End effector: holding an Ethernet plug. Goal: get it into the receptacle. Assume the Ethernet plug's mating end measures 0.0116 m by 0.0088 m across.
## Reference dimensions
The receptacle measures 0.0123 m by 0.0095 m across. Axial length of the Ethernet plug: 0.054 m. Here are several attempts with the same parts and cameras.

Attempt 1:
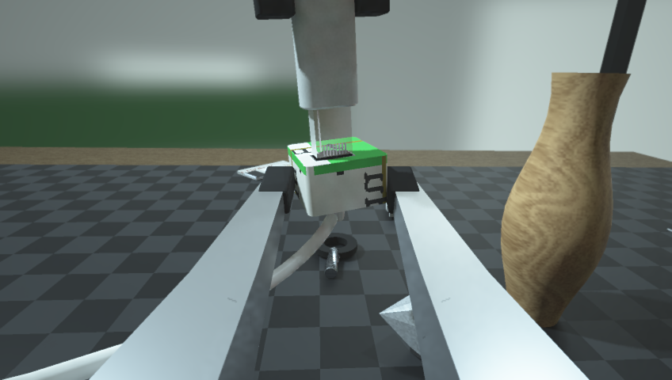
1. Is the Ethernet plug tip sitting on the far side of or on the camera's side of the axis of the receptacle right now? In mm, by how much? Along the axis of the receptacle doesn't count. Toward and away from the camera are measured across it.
0.0 mm

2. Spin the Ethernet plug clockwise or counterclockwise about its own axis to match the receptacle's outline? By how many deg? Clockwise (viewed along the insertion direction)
0°

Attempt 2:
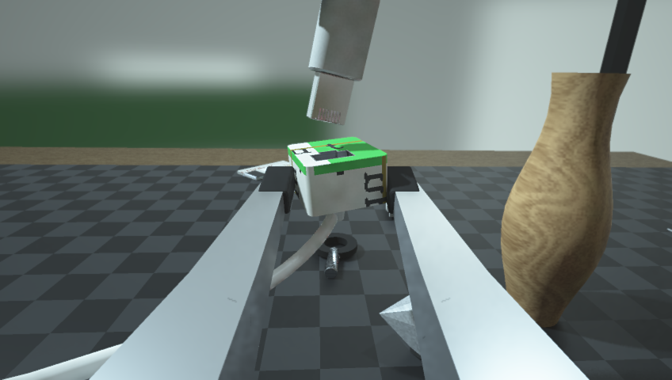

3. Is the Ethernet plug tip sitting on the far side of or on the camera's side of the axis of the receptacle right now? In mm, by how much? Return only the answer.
Far side, 10.2 mm

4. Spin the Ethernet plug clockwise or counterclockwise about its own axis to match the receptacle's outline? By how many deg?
0°

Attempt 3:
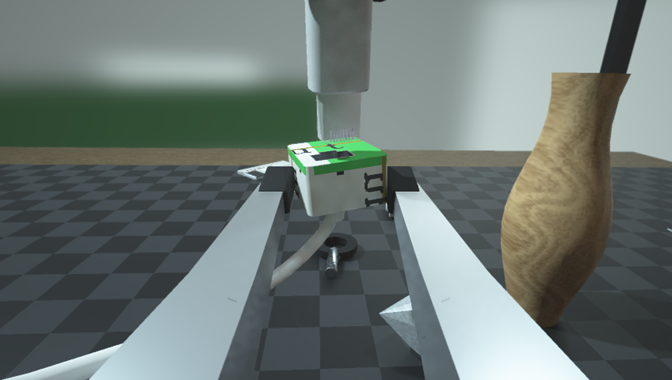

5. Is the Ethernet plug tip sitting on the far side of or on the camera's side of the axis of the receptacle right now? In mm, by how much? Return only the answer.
Camera's side, 0.4 mm

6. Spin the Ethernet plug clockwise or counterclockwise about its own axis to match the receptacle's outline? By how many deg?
0°

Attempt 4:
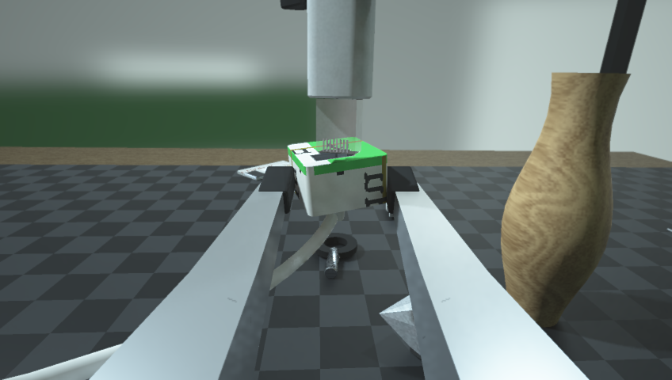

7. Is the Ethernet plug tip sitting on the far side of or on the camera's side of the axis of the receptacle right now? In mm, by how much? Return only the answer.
Camera's side, 9.6 mm

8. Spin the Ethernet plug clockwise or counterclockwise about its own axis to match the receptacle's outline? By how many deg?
Counterclockwise, 37°

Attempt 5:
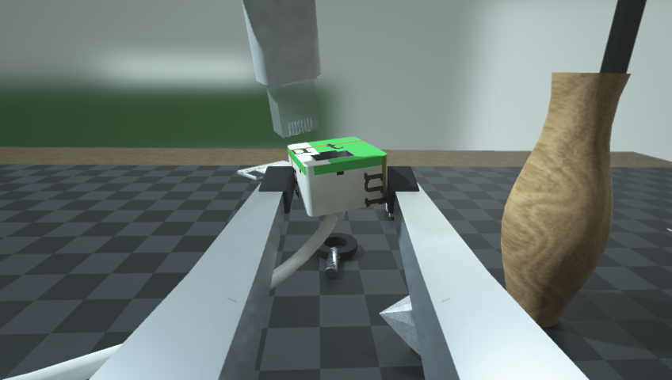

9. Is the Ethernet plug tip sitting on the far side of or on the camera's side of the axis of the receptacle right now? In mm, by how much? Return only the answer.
Camera's side, 3.3 mm

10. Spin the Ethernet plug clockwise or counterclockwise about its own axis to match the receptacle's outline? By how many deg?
Clockwise, 13°

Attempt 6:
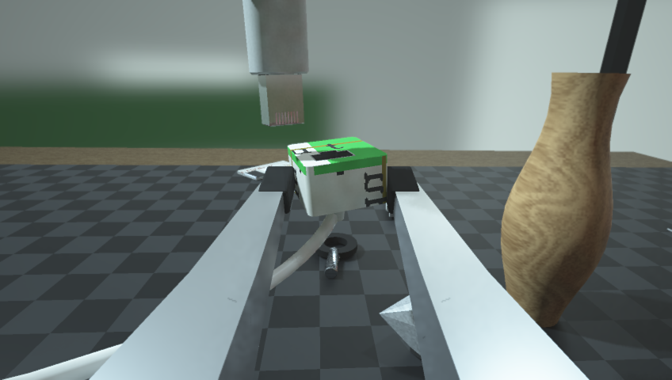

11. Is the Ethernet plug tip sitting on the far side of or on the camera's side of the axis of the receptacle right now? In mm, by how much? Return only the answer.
Far side, 4.5 mm

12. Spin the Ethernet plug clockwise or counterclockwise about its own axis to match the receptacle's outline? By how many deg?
Clockwise, 14°

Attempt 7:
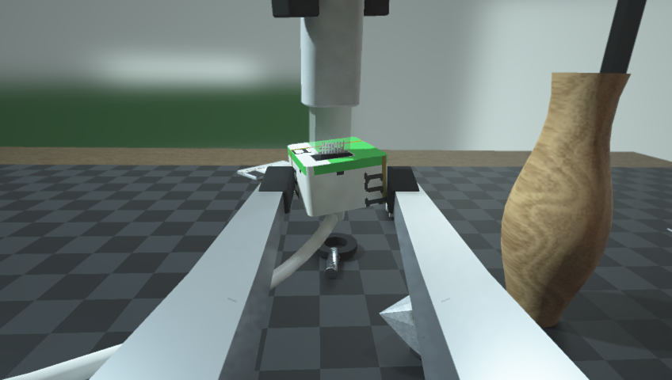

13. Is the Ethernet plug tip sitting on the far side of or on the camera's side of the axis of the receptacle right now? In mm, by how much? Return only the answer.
Far side, 2.2 mm

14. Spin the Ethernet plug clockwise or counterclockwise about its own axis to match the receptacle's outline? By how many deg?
Clockwise, 2°
